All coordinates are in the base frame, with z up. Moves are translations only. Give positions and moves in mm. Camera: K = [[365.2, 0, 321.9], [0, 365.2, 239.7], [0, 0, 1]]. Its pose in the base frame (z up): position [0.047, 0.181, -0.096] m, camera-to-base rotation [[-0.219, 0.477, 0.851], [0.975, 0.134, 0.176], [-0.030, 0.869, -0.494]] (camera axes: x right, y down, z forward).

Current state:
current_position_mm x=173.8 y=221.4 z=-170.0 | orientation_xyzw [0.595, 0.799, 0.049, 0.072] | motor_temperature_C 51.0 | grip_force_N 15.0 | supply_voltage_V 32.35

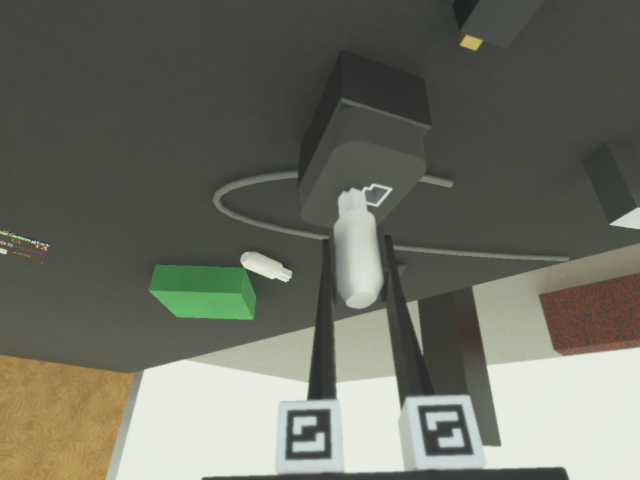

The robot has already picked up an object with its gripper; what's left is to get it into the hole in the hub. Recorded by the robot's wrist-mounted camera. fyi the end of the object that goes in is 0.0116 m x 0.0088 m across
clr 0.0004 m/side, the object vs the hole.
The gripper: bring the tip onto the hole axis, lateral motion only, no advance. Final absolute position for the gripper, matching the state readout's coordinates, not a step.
x=171.9 y=232.1 z=-170.0
